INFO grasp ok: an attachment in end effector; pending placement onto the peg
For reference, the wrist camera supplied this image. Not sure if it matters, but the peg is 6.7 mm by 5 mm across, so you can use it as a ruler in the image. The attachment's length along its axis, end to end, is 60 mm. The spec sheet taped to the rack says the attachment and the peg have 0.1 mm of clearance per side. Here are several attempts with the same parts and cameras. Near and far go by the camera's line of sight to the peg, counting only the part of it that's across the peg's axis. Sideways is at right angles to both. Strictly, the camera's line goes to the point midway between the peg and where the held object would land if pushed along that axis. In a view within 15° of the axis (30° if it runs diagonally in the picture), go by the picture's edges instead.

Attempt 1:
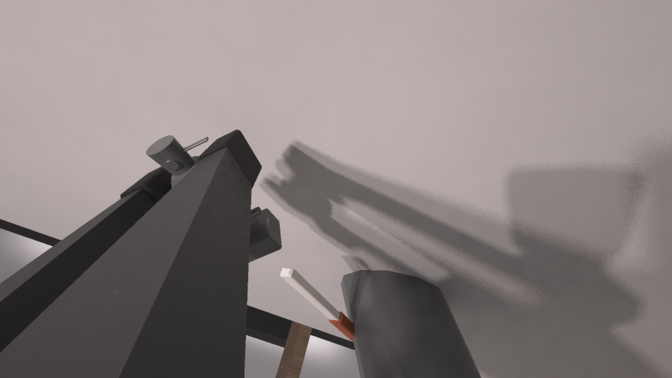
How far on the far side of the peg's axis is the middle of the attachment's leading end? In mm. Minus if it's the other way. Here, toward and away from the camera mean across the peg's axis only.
-0.9
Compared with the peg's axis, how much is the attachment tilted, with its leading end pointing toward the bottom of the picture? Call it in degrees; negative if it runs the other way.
0
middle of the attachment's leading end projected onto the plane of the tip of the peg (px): [290, 267]

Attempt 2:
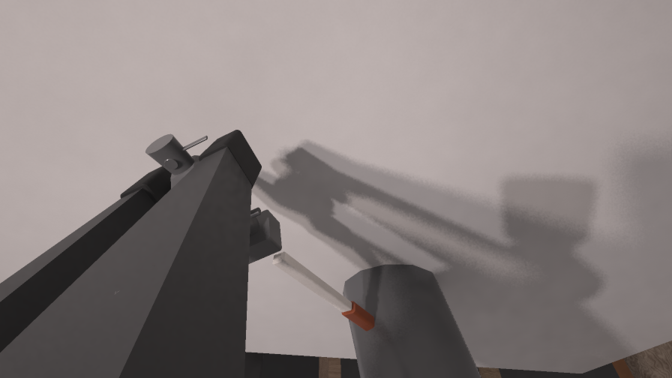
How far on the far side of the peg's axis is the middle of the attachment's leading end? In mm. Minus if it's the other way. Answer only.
+1.0
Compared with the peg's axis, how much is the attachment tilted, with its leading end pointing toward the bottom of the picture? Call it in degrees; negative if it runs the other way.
+5
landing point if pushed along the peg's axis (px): [277, 253]

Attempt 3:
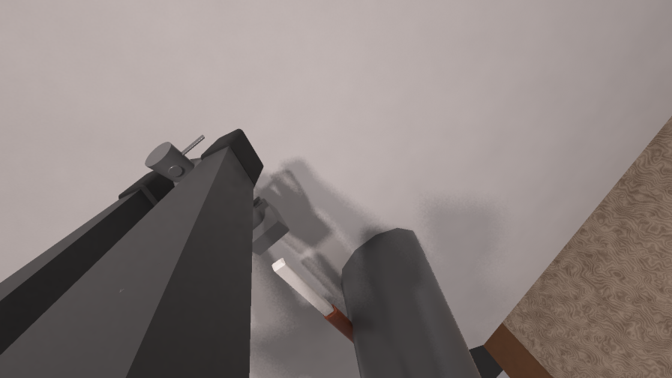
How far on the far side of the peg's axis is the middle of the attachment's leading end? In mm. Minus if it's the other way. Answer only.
-1.9
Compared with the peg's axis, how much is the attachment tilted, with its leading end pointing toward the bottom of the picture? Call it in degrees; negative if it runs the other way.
-7
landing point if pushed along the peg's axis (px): [290, 254]

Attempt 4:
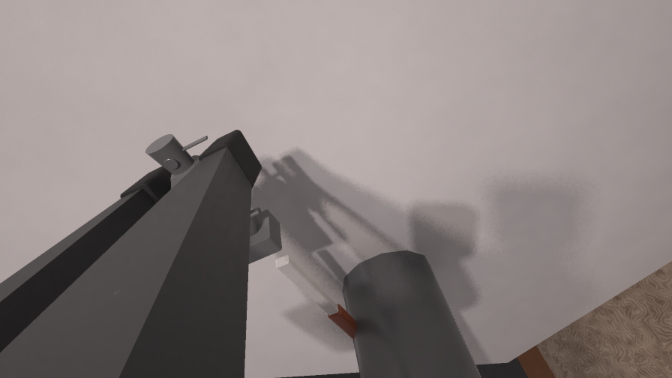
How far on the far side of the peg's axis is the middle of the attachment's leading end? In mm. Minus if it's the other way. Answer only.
0.0
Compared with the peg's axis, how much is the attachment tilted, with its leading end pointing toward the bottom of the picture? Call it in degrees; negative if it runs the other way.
0
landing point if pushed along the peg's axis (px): [280, 260]
